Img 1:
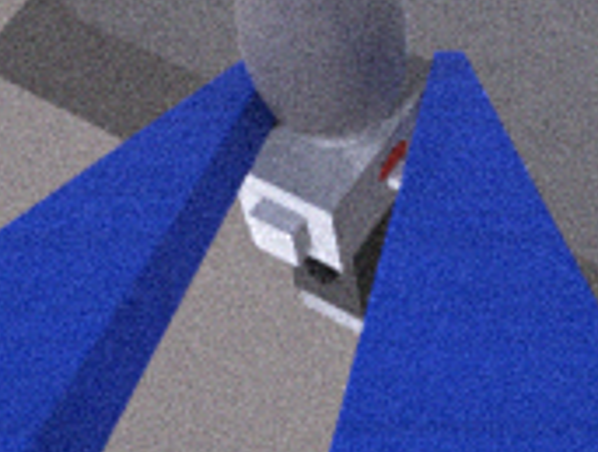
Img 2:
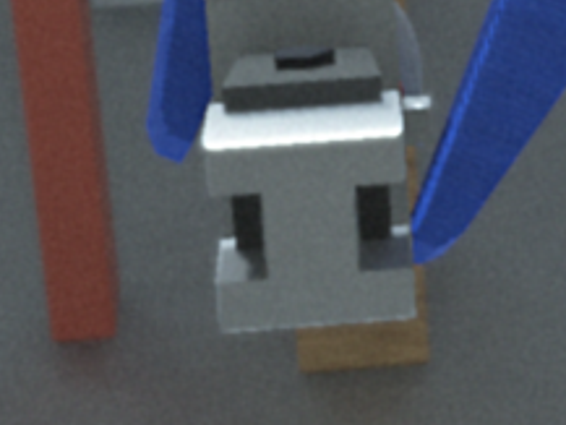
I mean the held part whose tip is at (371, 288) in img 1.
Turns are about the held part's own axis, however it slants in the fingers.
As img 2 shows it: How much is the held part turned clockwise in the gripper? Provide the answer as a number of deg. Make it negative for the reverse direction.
-28
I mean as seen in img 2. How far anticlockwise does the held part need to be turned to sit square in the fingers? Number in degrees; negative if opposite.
-28
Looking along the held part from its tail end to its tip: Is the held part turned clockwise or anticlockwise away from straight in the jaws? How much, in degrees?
Clockwise, 28°
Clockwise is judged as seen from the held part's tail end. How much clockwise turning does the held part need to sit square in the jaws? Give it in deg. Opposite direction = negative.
-28
